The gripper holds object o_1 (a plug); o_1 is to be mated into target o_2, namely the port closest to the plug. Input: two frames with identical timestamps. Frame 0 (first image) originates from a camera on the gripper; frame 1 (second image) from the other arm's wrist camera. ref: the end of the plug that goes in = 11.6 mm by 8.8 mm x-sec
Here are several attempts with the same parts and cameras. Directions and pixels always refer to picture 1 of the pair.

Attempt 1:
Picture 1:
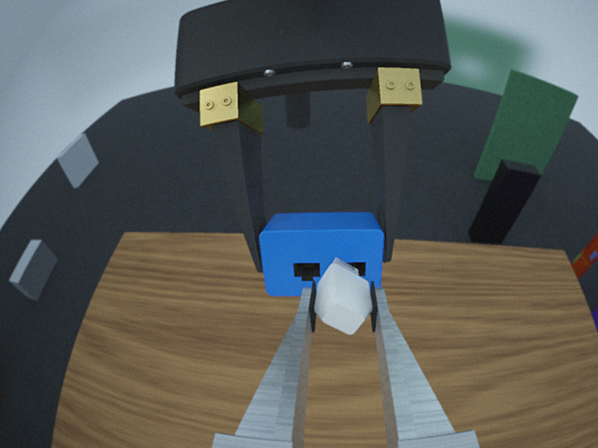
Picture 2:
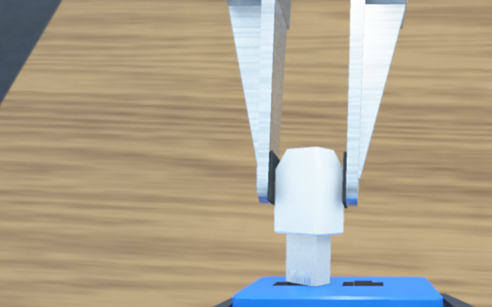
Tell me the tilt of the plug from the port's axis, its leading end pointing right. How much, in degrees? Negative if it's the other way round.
2
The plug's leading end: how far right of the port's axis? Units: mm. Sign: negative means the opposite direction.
-4.2
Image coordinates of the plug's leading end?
(343, 268)
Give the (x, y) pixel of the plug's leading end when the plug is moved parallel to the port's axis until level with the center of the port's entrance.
(343, 268)
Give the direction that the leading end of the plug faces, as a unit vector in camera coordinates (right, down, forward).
[-0.04, -0.39, 0.92]

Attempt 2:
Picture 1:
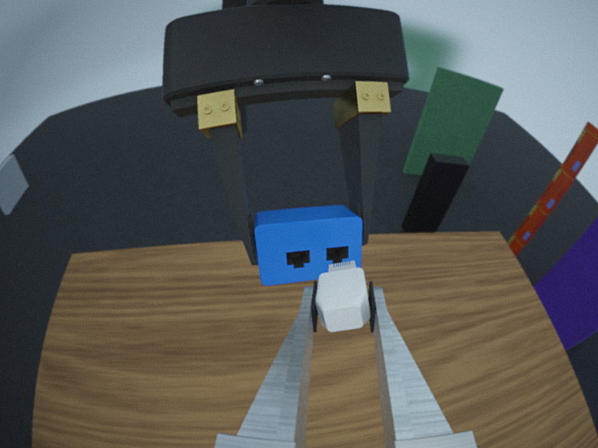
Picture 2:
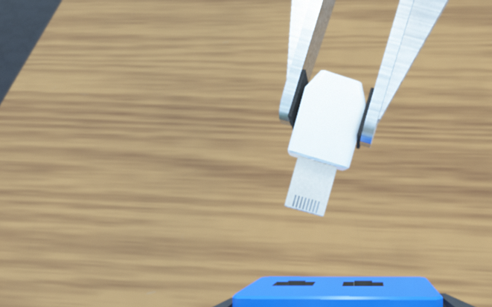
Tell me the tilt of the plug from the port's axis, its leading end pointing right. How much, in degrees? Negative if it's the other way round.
16
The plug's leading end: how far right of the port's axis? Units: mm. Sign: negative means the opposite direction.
-3.4
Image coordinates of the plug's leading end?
(343, 268)
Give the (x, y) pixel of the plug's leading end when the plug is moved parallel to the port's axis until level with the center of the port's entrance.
(331, 251)
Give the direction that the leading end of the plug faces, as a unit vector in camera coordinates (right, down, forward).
[-0.04, -0.39, 0.92]
